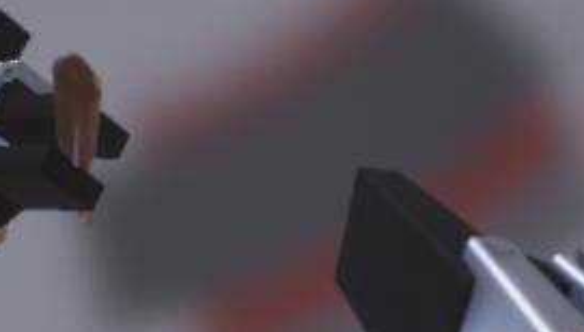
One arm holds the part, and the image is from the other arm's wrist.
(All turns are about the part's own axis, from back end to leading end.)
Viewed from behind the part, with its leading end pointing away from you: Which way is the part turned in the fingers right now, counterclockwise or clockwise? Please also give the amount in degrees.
Counterclockwise, 29°

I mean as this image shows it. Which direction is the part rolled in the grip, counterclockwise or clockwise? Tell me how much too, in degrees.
Clockwise, 29°
